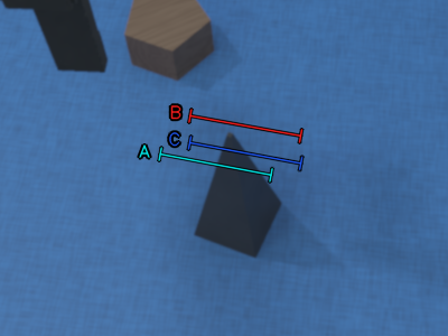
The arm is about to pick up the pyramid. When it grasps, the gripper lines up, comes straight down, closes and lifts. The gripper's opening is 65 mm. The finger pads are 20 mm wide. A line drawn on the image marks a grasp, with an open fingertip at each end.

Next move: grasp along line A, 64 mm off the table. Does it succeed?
Yes.
